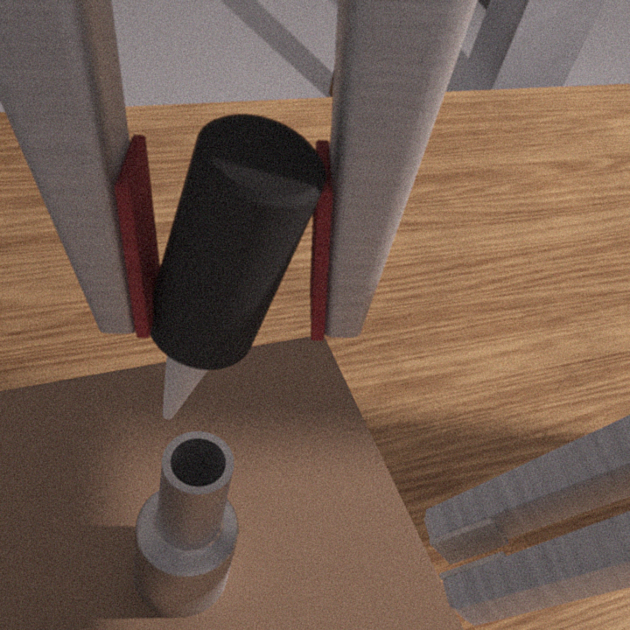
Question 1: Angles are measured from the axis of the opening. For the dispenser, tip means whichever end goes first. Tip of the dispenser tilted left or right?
Left

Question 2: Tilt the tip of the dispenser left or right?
Right

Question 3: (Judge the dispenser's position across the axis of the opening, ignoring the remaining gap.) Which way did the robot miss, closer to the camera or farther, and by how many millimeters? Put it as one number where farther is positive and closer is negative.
-4.8 mm

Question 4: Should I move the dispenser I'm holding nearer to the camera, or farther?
I should move it farther.

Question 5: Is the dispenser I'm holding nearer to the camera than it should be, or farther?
It's nearer than it should be.

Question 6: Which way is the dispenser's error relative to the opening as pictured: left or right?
Left
